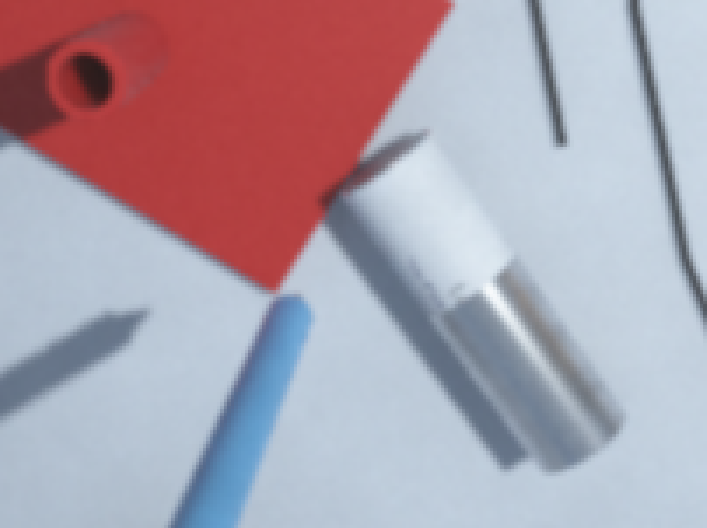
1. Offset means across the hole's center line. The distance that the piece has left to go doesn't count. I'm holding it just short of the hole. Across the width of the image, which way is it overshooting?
To the right.
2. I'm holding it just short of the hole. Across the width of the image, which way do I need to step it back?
To the left.
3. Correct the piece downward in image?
No
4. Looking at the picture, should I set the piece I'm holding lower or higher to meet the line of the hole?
higher
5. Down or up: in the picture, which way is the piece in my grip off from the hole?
down
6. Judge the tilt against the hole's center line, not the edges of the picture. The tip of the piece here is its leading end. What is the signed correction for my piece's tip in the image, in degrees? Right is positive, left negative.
-3°
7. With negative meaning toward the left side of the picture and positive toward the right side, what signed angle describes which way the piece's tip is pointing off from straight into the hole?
+3°
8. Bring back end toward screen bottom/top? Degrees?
Toward screen top, 3°
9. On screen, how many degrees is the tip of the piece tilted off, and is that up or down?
3°, up
